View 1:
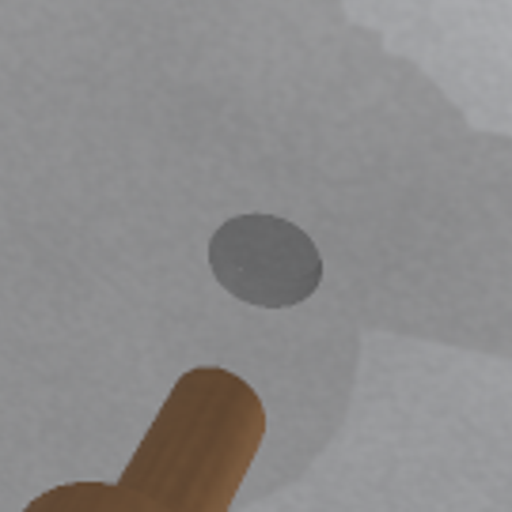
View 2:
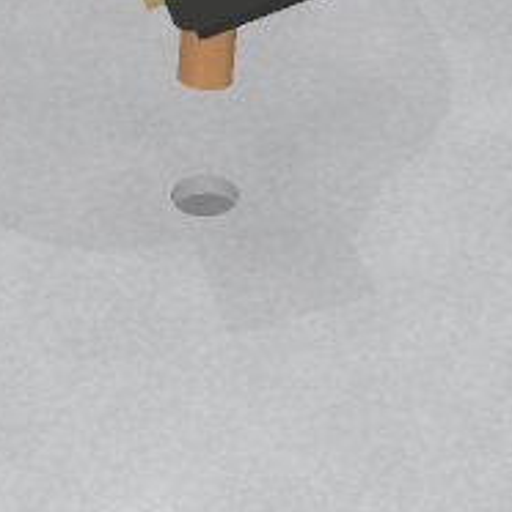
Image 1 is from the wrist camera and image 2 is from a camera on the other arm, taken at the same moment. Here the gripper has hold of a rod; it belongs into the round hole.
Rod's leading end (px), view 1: (217, 412)
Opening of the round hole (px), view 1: (264, 261)
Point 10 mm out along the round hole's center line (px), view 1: (241, 373)
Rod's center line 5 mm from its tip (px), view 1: (190, 463)
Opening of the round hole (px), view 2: (205, 195)
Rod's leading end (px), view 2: (204, 78)
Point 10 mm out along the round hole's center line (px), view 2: (201, 118)
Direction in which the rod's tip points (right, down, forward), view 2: [-0.15, 0.79, 0.59]
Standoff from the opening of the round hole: 14 mm
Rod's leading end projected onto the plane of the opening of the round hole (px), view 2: (209, 189)
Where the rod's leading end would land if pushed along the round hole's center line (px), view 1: (253, 249)
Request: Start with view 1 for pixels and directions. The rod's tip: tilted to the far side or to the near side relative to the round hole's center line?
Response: Far side
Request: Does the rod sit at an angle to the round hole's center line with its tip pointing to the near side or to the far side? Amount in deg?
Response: Far side, 9 deg
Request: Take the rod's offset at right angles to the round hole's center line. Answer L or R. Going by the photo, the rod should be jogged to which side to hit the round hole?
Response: R
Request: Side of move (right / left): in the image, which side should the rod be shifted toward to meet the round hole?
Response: Right
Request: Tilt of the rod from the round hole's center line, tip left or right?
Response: Right
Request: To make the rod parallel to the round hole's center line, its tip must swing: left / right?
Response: Left
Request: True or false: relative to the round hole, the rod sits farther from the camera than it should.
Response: False
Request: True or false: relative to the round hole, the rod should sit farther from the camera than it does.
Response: True
